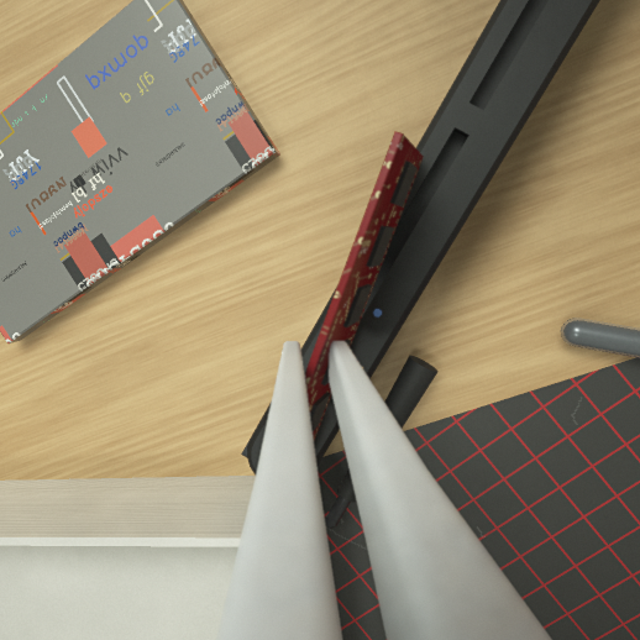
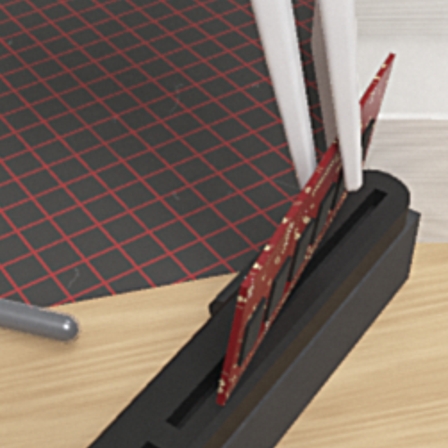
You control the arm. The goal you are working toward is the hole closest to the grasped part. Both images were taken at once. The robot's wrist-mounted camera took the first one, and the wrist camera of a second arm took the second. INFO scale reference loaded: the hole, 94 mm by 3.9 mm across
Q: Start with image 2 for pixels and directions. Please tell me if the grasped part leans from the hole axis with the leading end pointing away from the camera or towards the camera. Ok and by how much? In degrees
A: 1° away
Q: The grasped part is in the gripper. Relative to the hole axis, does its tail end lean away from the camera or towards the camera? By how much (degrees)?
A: 1° towards
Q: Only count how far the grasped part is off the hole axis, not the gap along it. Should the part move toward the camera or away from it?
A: toward
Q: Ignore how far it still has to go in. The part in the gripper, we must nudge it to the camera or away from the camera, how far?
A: To the camera, 8 mm.
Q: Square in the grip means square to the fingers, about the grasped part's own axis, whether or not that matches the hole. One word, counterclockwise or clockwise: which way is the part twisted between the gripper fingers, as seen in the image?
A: clockwise
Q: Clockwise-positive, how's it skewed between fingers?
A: +20°
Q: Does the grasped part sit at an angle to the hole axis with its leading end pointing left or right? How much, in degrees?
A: 6° left
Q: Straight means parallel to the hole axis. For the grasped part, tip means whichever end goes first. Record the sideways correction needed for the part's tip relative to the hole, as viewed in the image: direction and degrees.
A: Right, 6°
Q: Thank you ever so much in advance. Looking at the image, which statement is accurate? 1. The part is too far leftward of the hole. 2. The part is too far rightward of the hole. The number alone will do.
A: 2
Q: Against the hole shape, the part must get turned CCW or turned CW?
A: CW
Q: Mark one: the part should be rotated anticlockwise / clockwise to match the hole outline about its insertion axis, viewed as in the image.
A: clockwise
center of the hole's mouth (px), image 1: [361, 303]
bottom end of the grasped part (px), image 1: [352, 333]
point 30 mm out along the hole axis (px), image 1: [349, 319]
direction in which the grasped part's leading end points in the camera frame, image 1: [0.31, -0.13, 0.94]
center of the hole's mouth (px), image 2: [288, 295]
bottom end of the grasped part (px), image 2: [298, 270]
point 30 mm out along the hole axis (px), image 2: [297, 199]
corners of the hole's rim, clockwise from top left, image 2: [374, 188], [388, 194], [180, 429], [165, 420]
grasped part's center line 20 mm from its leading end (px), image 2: [314, 211]
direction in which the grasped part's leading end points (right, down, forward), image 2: [-0.04, 0.76, 0.65]
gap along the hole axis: 1 mm
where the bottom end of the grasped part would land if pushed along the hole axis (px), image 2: [298, 273]
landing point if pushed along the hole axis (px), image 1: [352, 332]
